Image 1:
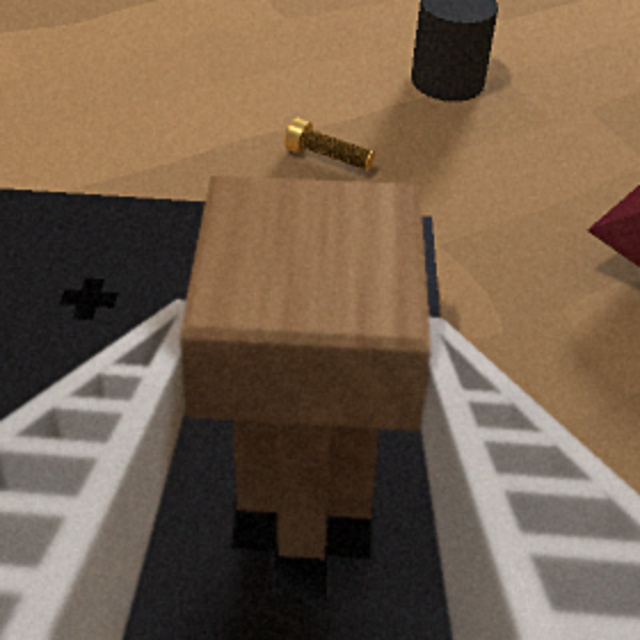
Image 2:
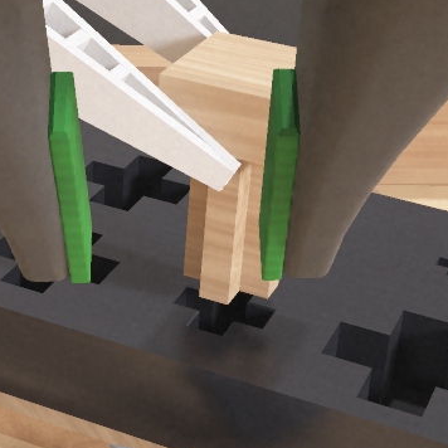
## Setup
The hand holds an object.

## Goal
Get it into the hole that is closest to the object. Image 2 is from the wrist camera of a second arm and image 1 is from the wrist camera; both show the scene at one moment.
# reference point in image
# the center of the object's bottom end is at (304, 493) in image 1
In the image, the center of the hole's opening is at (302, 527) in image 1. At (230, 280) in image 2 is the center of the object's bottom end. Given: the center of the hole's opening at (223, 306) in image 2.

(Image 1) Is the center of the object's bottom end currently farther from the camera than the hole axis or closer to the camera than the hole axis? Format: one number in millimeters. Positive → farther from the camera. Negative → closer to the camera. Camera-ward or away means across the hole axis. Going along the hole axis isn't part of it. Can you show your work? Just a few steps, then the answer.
Image 1: lower end at (304, 493), hole at (302, 527)
Image 2: lower end at (230, 280), hole at (223, 306)
Let g be the gap along the axis, d the offset away from image 1's camera, and s the offset to the right in image 1
s ≈ 0.0 mm
In image 1 it looks 4.7 mm out along the axis: 0.51 g + 0.86 d = 4.7
In image 2 it looks 5.8 mm out along the axis: 0.84 g - 0.19 d - 0.51 s = 5.8
Solving: g = 7.2 mm, d = 1.2 mm
=> +1.2
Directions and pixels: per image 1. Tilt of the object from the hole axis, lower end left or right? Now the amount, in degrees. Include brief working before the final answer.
Lower end at (304, 493)
50 mm back along its center line: (309, 256)
If it were straight, that would be at (320, 256)
The difference has a component of 11.0 px left
At about 8.21 px/mm, that's 11.0 / 8.21 = 1.3 mm
Its top leans asin(1.3 / 50) = 1° that way, so its lower end points right
=> Right, 1°
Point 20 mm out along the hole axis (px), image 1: (307, 449)
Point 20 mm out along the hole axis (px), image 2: (230, 228)
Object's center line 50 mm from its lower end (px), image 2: (250, 67)
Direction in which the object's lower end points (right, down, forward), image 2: [-0.06, 0.88, 0.47]
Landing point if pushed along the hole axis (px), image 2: (228, 307)
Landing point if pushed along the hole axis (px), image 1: (303, 520)
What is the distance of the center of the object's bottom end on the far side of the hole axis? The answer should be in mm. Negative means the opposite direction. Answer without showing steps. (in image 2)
-0.4
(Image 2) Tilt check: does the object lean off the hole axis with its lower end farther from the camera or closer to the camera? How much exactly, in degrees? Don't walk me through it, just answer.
Closer, 1°
